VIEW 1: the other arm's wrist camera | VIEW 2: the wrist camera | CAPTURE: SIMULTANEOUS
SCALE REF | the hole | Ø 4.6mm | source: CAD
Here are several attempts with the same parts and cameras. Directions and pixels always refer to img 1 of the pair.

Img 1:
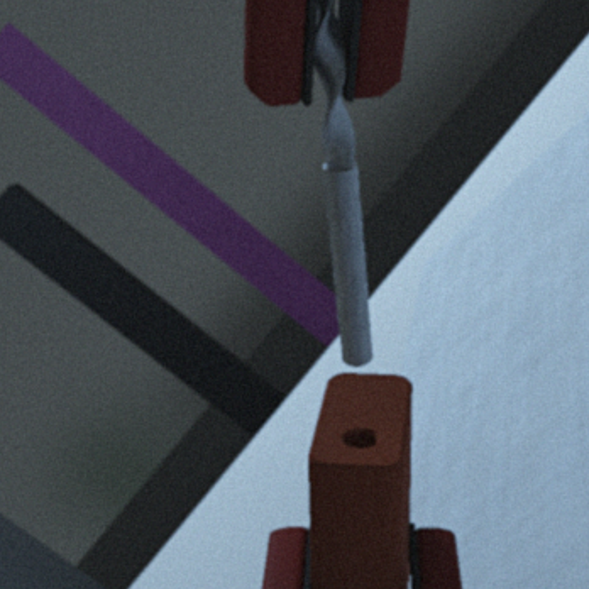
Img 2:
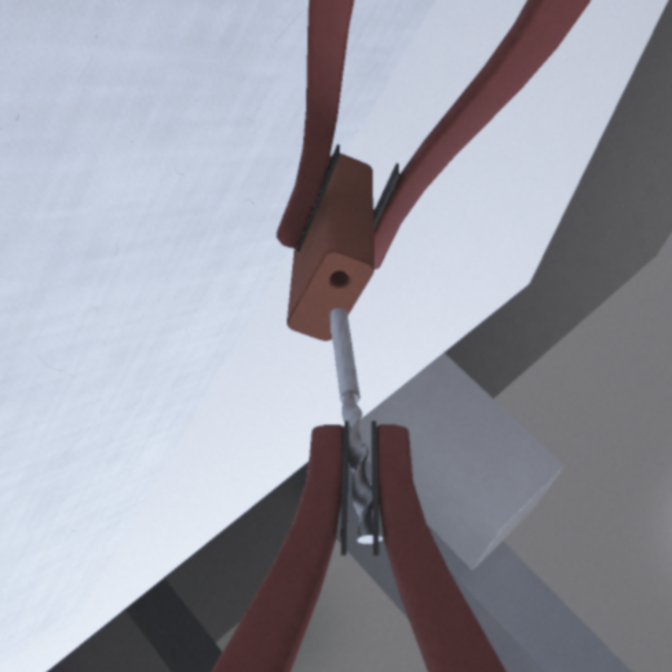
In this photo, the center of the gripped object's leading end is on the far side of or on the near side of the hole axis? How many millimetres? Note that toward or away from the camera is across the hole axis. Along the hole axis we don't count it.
Far side, 1.0 mm
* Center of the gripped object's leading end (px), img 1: (357, 360)
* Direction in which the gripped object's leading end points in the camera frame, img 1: [0.07, 0.86, 0.50]
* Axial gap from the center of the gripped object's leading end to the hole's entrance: 11.8 mm

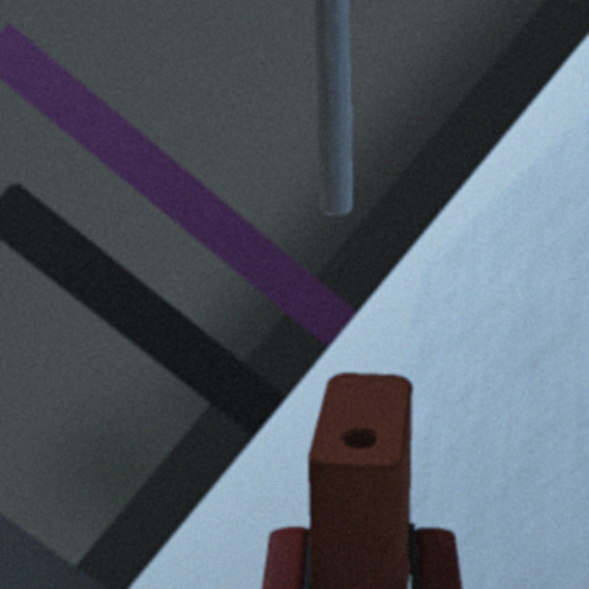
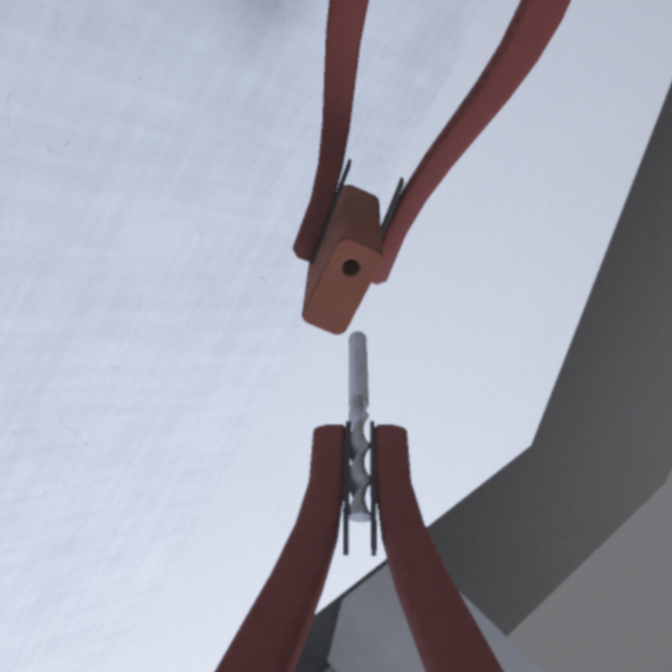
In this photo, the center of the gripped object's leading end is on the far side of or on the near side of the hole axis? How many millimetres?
Far side, 3.4 mm
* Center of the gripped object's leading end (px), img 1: (336, 210)
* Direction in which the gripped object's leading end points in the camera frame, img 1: [0.01, 0.91, 0.41]
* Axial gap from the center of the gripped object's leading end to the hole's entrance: 32.8 mm

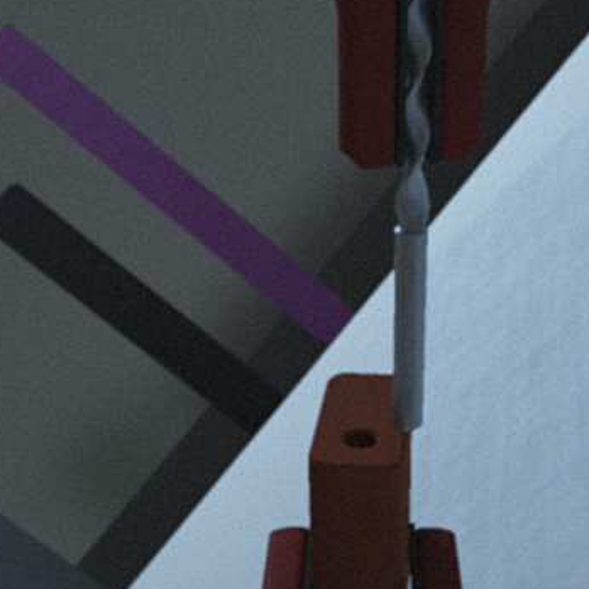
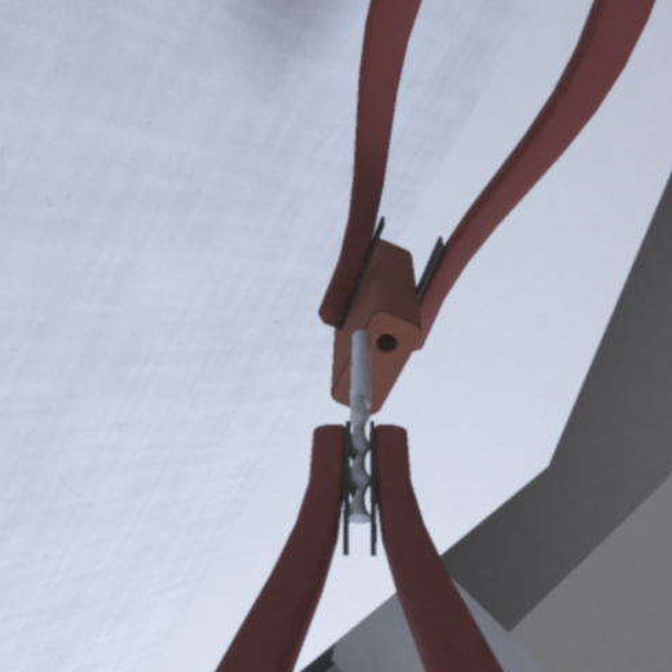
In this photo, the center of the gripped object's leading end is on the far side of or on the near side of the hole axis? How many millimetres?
Near side, 0.5 mm
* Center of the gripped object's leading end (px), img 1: (407, 425)
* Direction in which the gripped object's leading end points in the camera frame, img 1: [0.00, 0.91, 0.41]
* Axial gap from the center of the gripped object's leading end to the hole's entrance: 2.4 mm

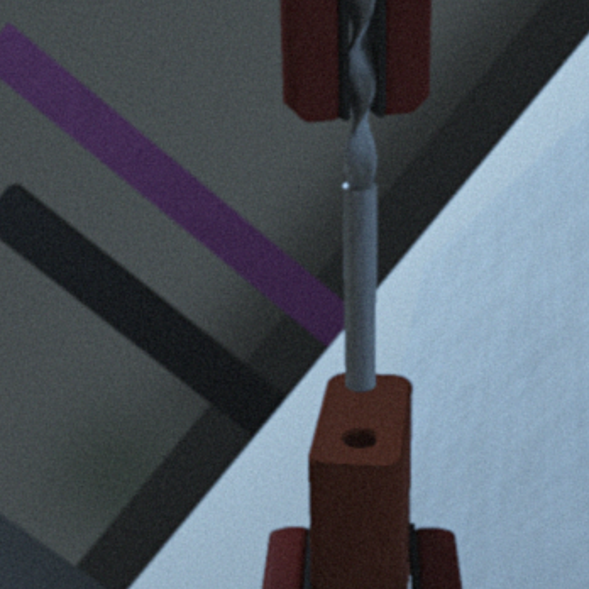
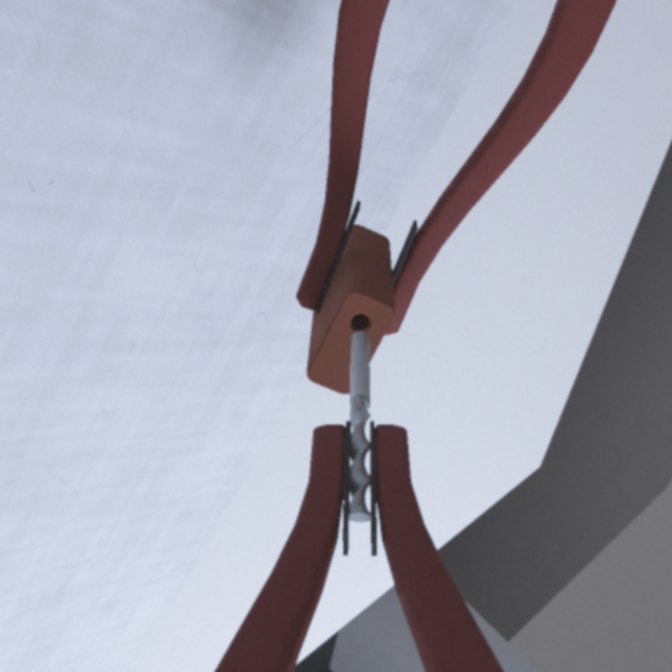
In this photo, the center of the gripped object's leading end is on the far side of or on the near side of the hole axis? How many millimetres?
0.0 mm
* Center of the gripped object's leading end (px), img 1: (360, 386)
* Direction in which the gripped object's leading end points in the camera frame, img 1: [0.00, 0.91, 0.41]
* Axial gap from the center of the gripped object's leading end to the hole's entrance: 8.2 mm
